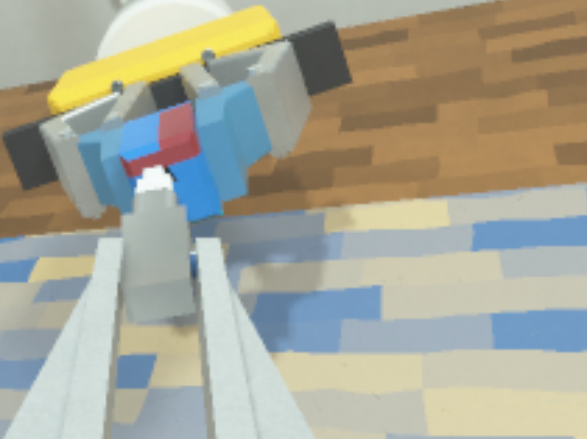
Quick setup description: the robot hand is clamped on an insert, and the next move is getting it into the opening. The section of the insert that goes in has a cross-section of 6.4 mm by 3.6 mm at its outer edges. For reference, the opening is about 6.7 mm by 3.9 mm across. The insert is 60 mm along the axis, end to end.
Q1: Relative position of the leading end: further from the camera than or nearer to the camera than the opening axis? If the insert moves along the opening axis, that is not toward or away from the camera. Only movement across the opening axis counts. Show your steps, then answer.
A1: Leading end at [154, 174], opening at [160, 177]
Gap along the axis ≈ 10.7 mm
Pushed straight in, it lands at [155, 159]
Its miss has a component of 17.5 px nearer to the camera
Scale that way ≈ 3.92 px/mm
Offset = 17.5 / 3.92 = 4.5 mm
Final answer: nearer
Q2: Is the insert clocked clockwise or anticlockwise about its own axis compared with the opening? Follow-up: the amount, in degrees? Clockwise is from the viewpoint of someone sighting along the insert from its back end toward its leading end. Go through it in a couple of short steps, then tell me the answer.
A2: Across its leading end, its midline runs from [140, 176] to [167, 172]
Matched to the opening, that would run from [141, 179] to [167, 170]
So it's rolled about 10° clockwise
Final answer: clockwise, 10°
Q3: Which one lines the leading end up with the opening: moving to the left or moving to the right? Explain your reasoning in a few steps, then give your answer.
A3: Leading end at [154, 174], opening at [160, 177]
Gap along the axis ≈ 10.7 mm
Pushed straight in, it lands at [155, 159]
Its miss has a component of 6.7 px to the left
Scale that way ≈ 4.12 px/mm
Offset = 6.7 / 4.12 = 1.6 mm
Final answer: right
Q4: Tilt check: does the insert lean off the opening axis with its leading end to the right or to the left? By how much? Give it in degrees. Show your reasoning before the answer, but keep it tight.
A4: Leading end at [154, 174]
50 mm back along its center line: [158, 270]
If it were straight, that would be at [146, 279]
The difference has a component of 10.8 px to the right
At about 6.11 px/mm, that's 10.8 / 6.11 = 1.8 mm
Its back end leans asin(1.8 / 50) = 2° that way, so its leading end points to the left
Final answer: left, 2°
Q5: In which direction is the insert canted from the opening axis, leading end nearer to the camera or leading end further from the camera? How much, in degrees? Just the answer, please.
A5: further, 2°
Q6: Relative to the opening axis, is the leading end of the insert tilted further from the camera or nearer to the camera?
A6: further
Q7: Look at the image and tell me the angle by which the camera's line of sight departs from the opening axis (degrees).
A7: 20°
